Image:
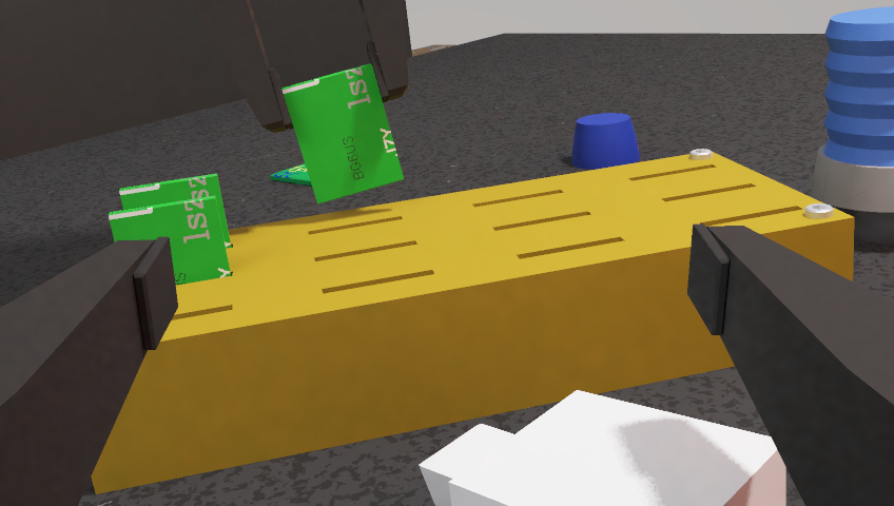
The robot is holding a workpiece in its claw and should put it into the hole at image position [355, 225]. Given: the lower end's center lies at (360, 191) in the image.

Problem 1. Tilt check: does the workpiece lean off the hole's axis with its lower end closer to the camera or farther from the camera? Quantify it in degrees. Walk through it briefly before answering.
If it were straight, the workpiece would be seen about 75° from end-on
It's seen about 75° from end-on
Its back end leans 75 - 75 = 0°
Final answer: 0°
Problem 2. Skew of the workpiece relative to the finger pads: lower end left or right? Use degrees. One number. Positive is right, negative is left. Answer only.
0
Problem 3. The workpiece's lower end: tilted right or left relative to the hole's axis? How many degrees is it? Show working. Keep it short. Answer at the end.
Lower end at (360, 191)
30 mm back along its center line: (329, 83)
If it were straight, that would be at (344, 80)
The difference has a component of 16.1 px left
At about 3.88 px/mm, that's 16.1 / 3.88 = 4.1 mm
Its back end leans asin(4.1 / 30) = 8° that way, so its lower end points right
Final answer: right, 8°
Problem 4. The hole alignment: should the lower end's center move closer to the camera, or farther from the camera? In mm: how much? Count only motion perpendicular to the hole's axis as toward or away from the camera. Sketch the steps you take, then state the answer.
Lower end at (360, 191), hole at (355, 225)
Gap along the axis ≈ 7.0 mm
Pushed straight in, it lands at (364, 215)
Its miss has a component of 8.3 px farther from the camera
Scale that way ≈ 1.06 px/mm
Offset = 8.3 / 1.06 = 7.8 mm
Final answer: closer, 7.8 mm
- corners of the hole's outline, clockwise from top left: (307, 231), (401, 215), (402, 219), (308, 234)
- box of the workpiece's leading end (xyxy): [317, 177, 404, 204]
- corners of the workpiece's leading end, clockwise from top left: (317, 202), (403, 177), (404, 179), (317, 204)
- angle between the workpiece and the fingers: 16°
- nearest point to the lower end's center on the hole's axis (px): (351, 200)
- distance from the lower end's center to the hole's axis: 8.3 mm
